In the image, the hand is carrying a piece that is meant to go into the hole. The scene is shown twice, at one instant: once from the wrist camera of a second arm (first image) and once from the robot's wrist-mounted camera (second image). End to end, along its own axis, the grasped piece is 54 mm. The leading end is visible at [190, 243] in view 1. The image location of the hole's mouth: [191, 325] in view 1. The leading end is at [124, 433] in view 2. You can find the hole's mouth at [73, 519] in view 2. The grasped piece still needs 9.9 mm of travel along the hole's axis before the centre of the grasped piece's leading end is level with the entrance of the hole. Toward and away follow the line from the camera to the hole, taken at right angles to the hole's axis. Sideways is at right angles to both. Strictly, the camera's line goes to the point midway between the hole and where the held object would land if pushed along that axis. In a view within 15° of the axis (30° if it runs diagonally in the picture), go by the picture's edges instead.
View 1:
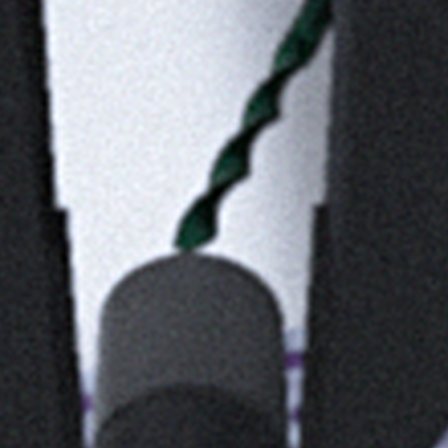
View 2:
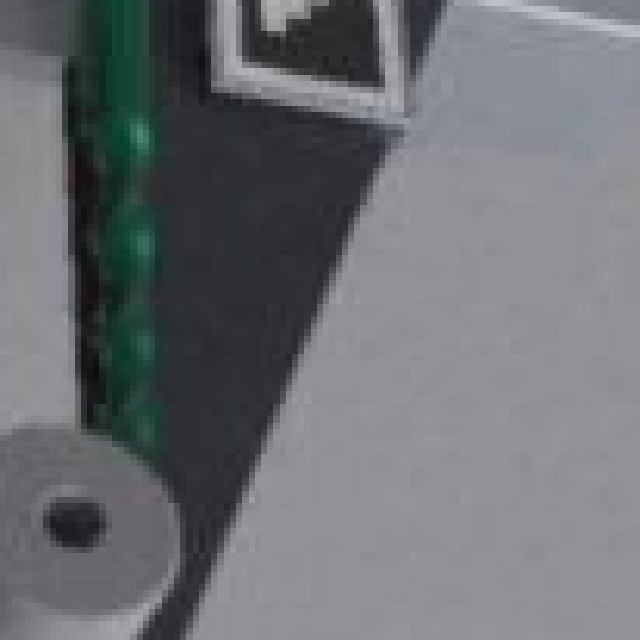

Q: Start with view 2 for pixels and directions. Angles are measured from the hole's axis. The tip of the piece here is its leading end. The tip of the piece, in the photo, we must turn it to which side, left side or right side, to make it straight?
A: left
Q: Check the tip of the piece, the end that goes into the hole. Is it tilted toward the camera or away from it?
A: Away from it
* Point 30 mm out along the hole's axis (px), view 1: [190, 101]
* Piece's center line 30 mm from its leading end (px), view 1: [298, 48]
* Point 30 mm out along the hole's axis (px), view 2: [244, 230]
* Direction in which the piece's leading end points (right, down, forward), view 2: [0.04, 0.63, 0.78]
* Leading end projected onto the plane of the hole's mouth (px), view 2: [74, 519]
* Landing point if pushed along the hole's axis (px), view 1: [190, 325]
